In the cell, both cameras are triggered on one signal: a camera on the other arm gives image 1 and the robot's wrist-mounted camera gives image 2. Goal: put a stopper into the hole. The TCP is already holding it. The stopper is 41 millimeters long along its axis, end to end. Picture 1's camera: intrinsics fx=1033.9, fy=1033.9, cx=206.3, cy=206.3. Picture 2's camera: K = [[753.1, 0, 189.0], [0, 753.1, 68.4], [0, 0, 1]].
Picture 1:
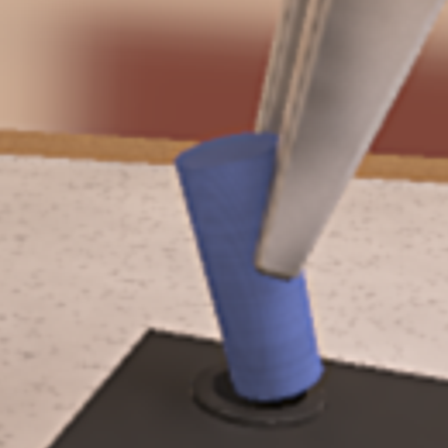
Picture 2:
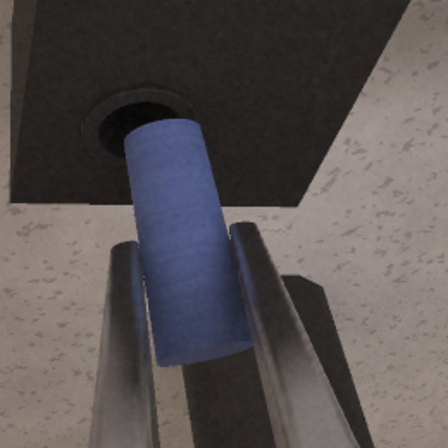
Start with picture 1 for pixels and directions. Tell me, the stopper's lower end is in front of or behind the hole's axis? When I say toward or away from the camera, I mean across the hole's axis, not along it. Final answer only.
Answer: In front
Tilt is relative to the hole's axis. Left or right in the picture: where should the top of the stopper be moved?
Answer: Right
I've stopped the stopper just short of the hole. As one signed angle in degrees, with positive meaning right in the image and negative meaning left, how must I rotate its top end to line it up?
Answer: 17°
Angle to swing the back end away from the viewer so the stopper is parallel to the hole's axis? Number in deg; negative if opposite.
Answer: 5
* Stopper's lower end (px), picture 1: [277, 375]
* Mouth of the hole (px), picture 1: [258, 387]
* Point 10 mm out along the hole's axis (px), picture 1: [263, 334]
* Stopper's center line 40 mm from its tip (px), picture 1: [227, 154]
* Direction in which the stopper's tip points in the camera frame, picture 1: [0.22, 0.93, 0.30]
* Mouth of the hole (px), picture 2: [140, 131]
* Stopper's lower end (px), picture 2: [162, 136]
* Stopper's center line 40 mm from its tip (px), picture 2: [205, 348]
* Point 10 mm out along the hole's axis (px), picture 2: [146, 170]
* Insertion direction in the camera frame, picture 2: [-0.16, -0.69, 0.71]
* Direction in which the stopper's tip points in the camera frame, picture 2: [-0.20, -0.86, 0.46]
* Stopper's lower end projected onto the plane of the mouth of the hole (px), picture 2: [159, 120]
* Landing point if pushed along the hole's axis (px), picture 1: [275, 398]
